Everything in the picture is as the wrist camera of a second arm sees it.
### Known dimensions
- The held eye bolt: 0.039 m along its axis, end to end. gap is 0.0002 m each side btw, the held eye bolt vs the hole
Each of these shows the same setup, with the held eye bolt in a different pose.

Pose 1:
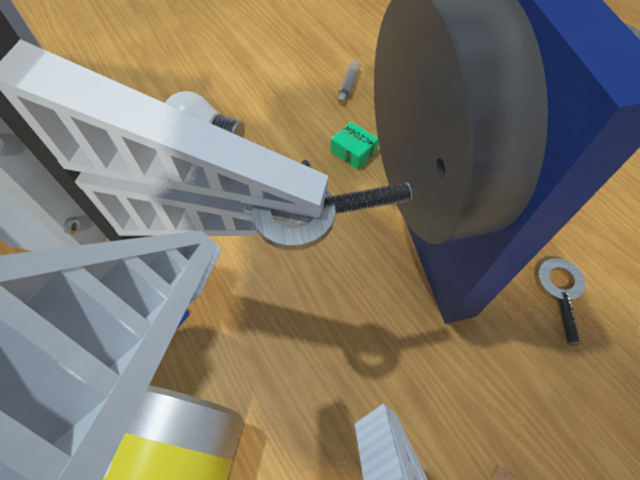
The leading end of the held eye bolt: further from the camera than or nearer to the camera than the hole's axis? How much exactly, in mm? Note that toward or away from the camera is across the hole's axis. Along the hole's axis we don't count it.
Nearer, 4.5 mm

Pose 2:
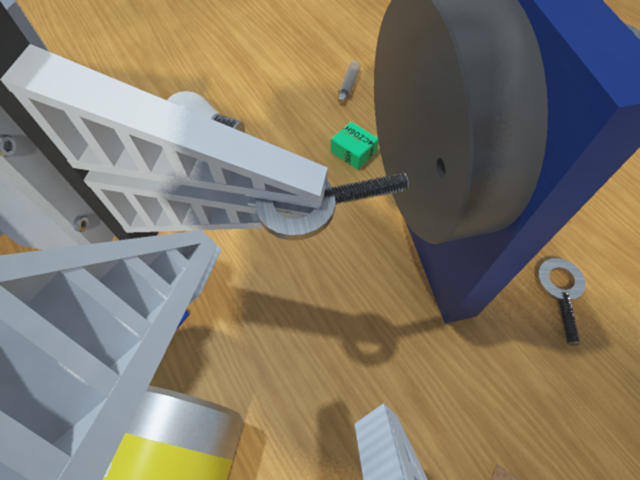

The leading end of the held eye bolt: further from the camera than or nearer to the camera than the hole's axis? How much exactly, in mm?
Nearer, 0.5 mm

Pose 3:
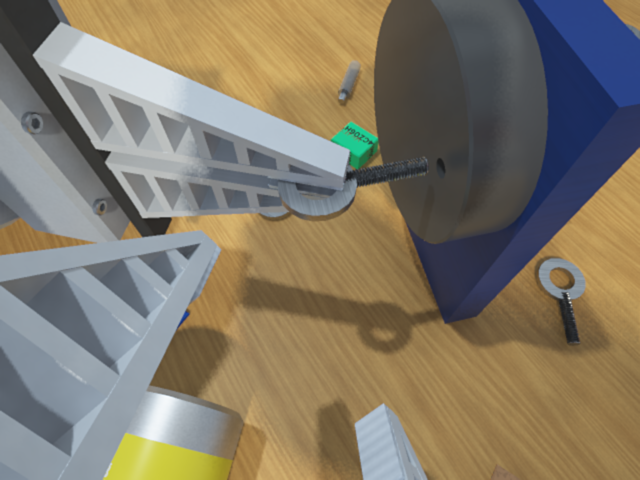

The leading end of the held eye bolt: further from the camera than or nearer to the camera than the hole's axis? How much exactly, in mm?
Further, 1.0 mm

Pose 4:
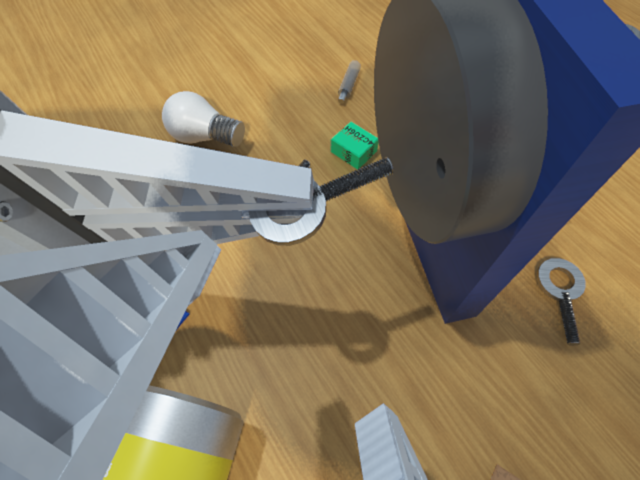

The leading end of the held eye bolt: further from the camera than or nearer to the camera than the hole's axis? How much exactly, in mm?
Further, 2.3 mm

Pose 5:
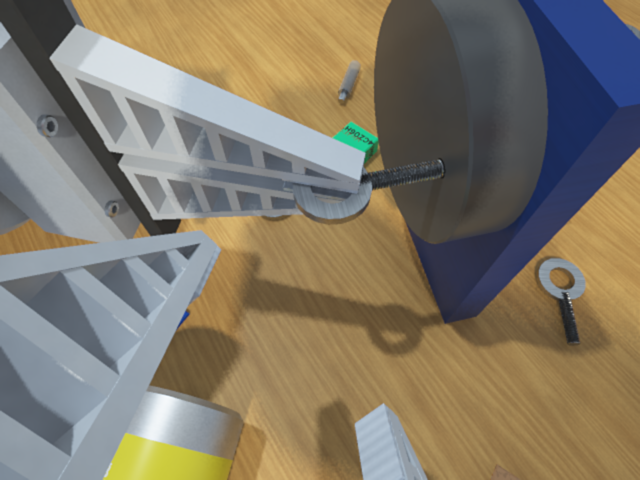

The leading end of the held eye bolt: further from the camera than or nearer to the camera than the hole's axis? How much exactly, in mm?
0.0 mm

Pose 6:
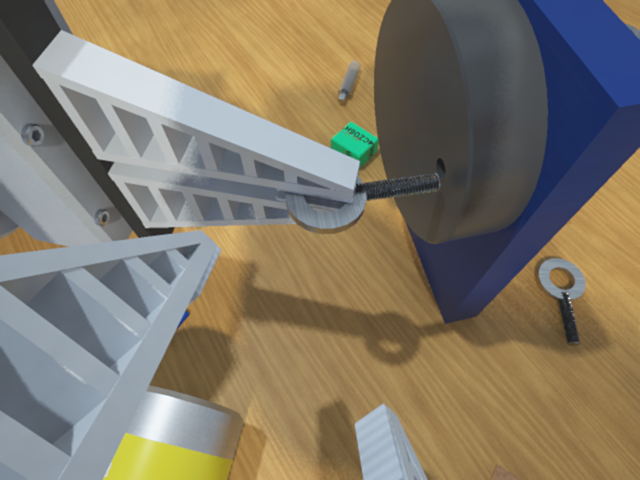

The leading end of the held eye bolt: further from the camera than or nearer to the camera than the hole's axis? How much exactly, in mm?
Nearer, 2.2 mm

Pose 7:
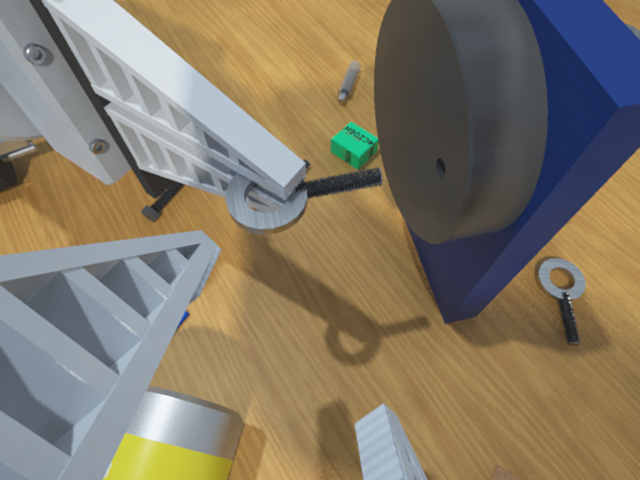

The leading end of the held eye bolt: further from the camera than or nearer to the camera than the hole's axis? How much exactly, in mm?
Nearer, 0.9 mm
